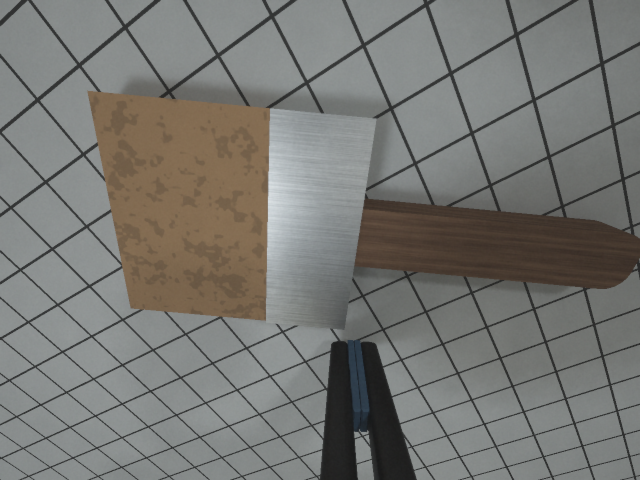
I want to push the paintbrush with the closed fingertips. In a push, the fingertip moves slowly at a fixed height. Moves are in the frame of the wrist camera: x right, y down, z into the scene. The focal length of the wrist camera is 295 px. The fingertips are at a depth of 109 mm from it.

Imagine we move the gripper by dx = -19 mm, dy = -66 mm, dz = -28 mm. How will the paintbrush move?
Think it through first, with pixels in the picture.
The push goes from [353, 349] to [296, 145].
In the picture, it goes mostly up.
The center of mass is at [318, 228].
The push's line passes through the center of mass.
Pushing up, through the center of mass, slides it with almost no turn.
Answer: It slides along with almost no turn.

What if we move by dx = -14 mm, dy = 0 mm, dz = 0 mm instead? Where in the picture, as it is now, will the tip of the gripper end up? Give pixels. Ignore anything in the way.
[314, 349]

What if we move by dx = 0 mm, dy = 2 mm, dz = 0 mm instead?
[353, 355]

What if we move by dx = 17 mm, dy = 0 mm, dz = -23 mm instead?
[420, 378]
